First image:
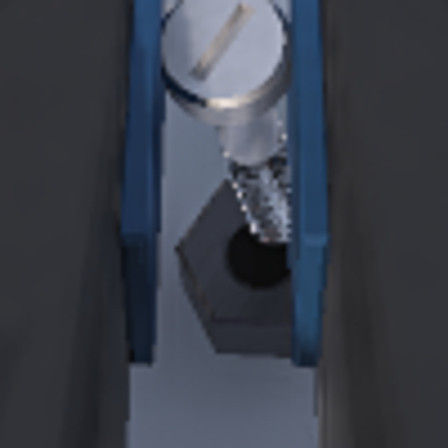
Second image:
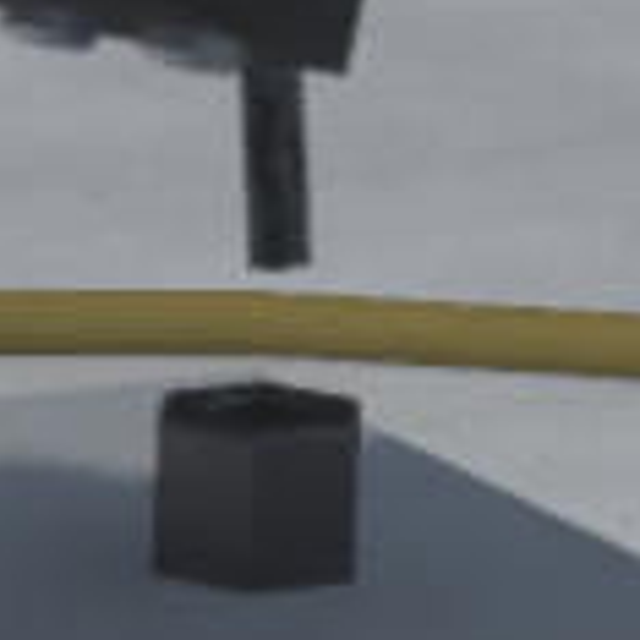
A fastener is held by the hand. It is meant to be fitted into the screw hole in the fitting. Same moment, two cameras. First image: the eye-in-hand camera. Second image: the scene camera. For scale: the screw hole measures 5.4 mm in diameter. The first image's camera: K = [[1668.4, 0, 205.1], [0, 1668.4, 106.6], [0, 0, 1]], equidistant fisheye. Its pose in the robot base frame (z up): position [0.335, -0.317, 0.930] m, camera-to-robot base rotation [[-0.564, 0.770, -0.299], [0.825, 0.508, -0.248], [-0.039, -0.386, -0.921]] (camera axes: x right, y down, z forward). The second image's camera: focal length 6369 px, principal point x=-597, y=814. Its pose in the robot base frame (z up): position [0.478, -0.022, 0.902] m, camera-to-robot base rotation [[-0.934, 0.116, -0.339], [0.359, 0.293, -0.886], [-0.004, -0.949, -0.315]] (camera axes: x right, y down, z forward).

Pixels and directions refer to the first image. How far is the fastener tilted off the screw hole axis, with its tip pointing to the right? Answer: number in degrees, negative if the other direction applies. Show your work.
Tip at x=276, y=219
30 mm back along its center line: x=222, y=44
If it were straight, that would be at x=276, y=42
The difference has a component of 53.8 px to the left
At about 18.18 px/mm, that's 53.8 / 18.18 = 3.0 mm
Its rear end leans asin(3.0 / 30) = 6° that way, so its tip points to the right
Answer: 6
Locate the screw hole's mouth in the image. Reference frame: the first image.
x=261, y=251
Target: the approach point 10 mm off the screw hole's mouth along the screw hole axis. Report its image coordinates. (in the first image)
x=260, y=208
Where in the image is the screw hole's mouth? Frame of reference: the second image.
x=259, y=407
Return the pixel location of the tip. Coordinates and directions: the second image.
x=280, y=266
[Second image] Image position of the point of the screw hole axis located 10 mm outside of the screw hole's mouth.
x=266, y=239
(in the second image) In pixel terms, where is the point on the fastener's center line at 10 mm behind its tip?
x=271, y=94
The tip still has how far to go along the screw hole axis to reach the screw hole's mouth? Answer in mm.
8.6 mm
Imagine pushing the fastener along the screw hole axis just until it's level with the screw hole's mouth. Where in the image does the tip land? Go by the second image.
x=274, y=411
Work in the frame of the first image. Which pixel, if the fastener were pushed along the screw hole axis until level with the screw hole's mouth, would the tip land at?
x=276, y=256
